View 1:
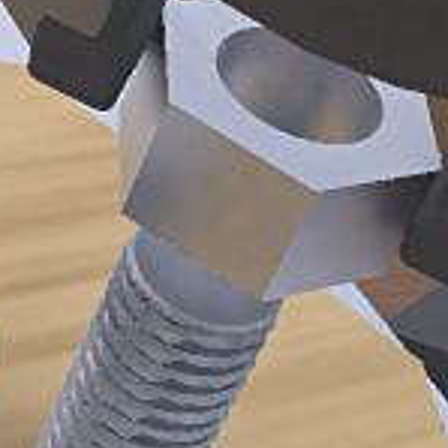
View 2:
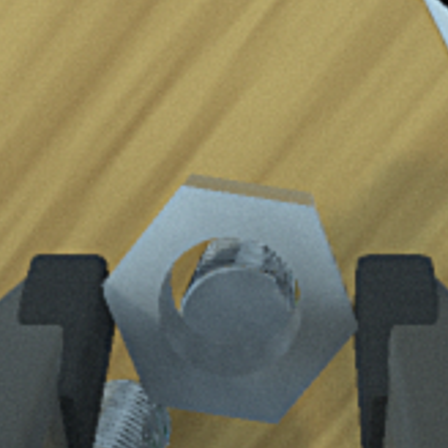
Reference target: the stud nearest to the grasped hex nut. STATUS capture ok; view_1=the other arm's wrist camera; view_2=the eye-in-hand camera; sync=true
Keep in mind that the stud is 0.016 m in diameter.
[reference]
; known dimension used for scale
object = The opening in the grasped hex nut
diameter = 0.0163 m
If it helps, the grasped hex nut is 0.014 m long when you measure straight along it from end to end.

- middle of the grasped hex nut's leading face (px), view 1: (247, 193)
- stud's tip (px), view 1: (208, 267)
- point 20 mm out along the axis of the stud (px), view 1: (285, 105)
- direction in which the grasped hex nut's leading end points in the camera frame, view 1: [-0.32, 0.79, 0.52]
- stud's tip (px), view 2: (235, 324)
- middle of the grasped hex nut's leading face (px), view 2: (235, 283)
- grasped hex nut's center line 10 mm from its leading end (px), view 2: (231, 300)
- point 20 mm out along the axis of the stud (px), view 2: (228, 366)
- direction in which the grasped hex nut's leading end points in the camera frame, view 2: [0.01, -0.20, 0.98]
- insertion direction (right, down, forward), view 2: [0.00, -0.20, 0.98]
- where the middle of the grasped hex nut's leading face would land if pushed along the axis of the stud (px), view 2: (237, 276)
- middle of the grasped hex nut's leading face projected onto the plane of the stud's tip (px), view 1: (229, 230)
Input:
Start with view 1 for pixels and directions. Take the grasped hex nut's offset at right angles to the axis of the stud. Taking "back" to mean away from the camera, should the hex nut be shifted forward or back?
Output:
forward
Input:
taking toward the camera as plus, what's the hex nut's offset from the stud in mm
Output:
-6.5 mm
